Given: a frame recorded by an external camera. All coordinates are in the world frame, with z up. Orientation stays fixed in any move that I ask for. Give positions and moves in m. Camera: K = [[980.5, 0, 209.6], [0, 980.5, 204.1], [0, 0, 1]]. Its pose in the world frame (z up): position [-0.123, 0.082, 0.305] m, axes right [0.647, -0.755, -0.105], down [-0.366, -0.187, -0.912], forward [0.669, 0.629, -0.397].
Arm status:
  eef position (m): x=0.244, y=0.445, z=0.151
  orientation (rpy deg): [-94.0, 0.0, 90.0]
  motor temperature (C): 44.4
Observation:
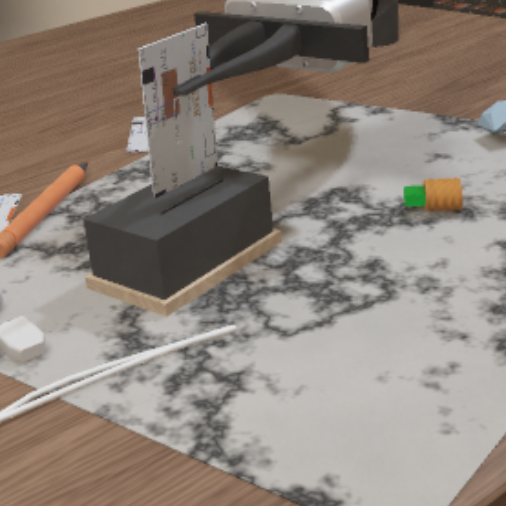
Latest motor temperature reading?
44.4 C
